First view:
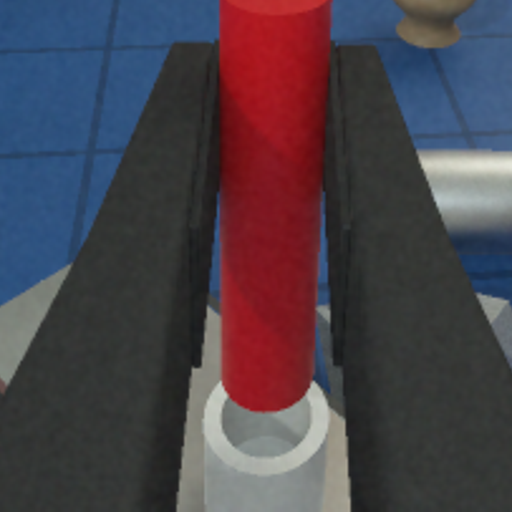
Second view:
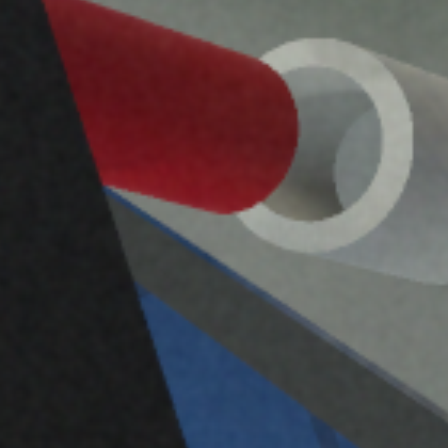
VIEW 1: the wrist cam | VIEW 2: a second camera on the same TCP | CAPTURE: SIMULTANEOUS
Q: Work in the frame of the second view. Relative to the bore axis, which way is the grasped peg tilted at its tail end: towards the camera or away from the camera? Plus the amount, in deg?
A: 0.0°
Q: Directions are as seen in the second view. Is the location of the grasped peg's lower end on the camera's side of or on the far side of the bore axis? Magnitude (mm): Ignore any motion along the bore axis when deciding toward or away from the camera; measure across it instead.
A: 0.7 mm to the camera's side
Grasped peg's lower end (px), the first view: [267, 371]
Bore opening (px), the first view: [266, 415]
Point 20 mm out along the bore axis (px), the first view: [269, 308]
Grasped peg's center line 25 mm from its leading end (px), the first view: [270, 226]
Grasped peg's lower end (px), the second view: [225, 132]
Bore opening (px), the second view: [306, 142]
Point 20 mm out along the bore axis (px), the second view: [131, 88]
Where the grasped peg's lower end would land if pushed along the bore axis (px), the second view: [310, 158]
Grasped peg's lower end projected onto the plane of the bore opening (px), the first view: [266, 423]
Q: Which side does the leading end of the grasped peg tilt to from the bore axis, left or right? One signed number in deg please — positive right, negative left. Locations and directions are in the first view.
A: 0.0
